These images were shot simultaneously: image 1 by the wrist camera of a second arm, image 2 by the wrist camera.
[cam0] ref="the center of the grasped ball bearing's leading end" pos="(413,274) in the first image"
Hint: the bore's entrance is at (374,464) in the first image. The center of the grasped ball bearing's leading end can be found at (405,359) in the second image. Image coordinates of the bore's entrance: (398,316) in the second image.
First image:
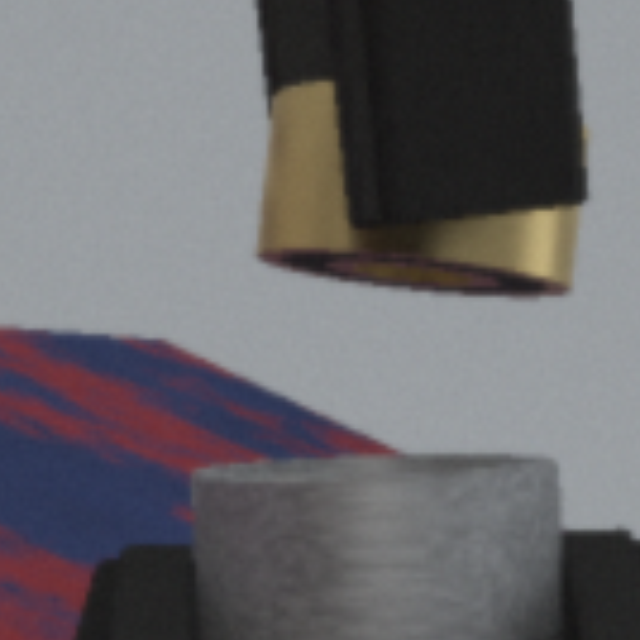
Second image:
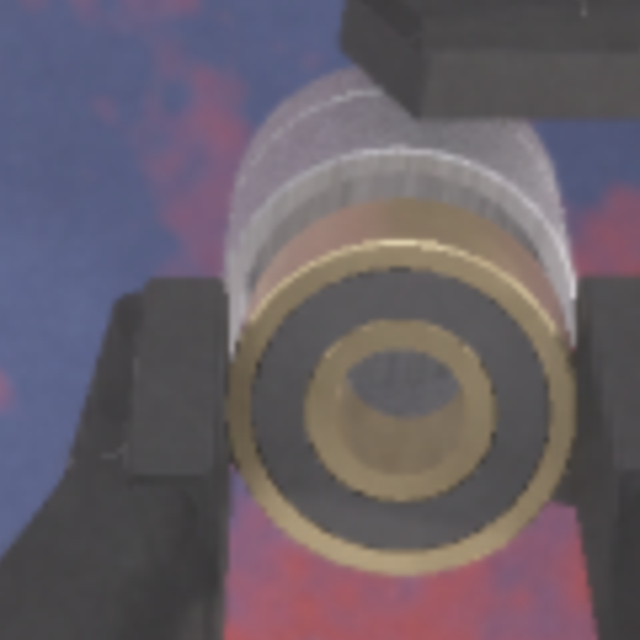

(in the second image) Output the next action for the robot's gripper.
Tilt the grasped ball bearing's back end 2° right and 9° farther from the camera, pivoting on its leading end. Move the grasped ball bearing 0.5 mm left and 3.9 mm farther from the camera. Then guide it straight in.
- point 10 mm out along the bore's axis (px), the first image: (371,350)
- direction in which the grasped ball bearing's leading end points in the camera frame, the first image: [-0.11, 0.99, 0.06]
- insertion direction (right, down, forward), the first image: [0.03, 0.99, 0.13]
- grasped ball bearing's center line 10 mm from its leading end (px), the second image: (401,397)
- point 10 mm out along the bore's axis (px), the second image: (399,366)
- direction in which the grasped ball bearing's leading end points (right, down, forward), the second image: [0.02, -0.29, 0.96]
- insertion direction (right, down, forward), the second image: [-0.02, -0.44, 0.90]
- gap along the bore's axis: 16.4 mm
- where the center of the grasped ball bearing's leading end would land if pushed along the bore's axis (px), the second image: (402,277)
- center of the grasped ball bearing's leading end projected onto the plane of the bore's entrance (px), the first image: (418,463)

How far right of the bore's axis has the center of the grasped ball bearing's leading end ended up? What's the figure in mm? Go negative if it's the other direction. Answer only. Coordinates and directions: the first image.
3.9

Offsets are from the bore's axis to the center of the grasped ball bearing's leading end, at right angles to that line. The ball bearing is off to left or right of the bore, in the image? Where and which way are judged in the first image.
Right
